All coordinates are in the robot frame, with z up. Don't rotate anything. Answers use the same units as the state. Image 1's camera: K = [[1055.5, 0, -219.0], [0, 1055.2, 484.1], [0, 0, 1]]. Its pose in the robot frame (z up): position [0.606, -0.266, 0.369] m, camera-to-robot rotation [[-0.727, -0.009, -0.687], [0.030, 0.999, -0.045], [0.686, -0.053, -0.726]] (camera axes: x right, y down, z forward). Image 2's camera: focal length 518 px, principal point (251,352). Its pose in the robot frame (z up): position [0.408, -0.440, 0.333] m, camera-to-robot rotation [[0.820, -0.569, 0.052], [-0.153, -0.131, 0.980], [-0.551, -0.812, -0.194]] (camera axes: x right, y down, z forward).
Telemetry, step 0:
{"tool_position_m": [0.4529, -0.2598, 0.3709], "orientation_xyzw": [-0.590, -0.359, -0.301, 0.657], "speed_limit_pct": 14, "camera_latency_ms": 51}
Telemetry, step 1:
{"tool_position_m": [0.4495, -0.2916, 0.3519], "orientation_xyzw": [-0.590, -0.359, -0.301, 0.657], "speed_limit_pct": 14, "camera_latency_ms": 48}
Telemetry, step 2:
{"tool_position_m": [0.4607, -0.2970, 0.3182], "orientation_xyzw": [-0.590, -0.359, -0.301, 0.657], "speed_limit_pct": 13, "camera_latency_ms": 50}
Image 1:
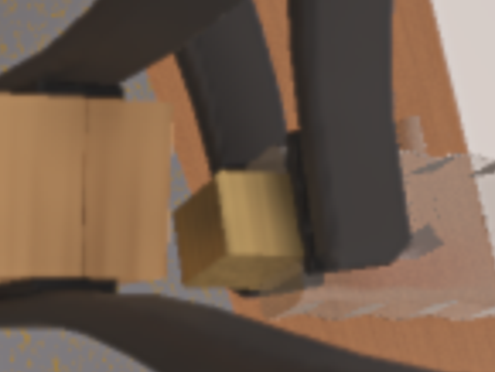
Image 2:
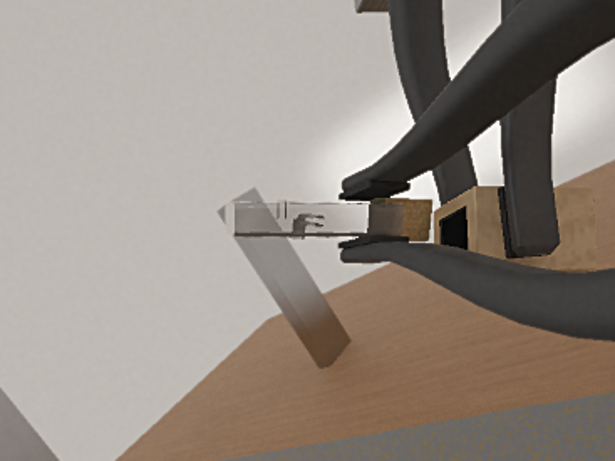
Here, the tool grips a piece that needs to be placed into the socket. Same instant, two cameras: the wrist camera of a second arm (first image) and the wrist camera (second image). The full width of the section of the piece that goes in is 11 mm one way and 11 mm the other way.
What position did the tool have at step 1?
[0.4495, -0.2916, 0.3519]
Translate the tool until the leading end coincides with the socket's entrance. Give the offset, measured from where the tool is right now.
[0.0025, -0.0052, -0.0081]
